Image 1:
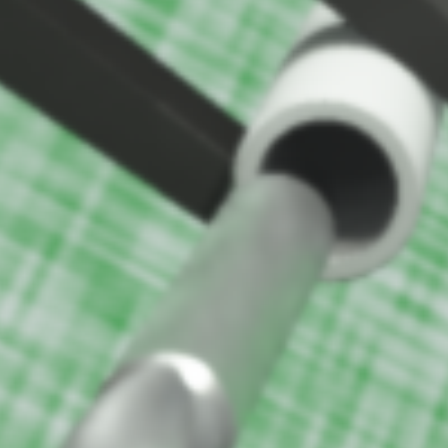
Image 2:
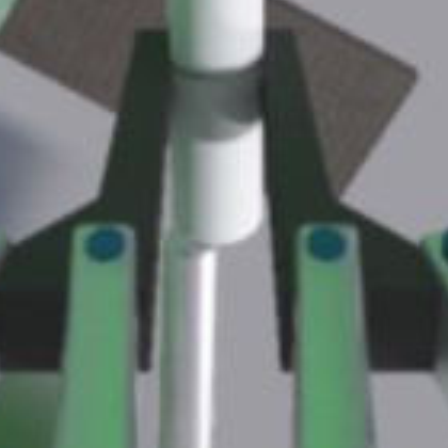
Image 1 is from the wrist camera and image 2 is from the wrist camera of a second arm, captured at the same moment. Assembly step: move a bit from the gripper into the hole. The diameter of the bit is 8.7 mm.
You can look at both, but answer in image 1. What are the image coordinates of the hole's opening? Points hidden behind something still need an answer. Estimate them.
[326, 190]
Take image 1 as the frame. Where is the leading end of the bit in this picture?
[278, 230]
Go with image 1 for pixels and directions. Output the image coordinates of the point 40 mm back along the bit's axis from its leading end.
[182, 393]
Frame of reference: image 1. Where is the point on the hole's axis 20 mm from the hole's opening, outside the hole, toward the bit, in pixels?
[301, 260]
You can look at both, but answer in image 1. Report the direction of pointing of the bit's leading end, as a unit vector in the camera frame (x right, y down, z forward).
[0.08, -0.42, 0.90]
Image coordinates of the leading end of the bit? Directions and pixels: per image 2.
[190, 235]
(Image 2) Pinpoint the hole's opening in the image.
[215, 215]
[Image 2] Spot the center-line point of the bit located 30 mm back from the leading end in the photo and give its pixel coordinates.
[186, 400]
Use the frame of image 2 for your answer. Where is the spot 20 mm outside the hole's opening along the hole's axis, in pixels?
[215, 323]
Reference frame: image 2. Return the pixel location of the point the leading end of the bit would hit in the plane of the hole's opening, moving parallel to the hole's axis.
[190, 220]
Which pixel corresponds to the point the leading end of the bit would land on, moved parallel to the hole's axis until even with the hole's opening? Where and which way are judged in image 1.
[281, 221]
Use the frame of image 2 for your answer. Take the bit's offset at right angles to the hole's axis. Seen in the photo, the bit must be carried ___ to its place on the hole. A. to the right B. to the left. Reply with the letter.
A
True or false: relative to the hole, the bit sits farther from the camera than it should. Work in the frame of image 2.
False
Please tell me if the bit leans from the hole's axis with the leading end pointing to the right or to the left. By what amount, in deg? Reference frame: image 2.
right, 2°
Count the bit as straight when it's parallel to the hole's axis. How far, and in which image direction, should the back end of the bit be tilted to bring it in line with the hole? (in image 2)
2° to the right
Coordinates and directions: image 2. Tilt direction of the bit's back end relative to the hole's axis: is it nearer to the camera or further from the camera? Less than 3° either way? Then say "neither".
neither
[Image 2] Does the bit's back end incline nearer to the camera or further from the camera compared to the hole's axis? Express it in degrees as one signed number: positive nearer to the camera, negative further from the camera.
2
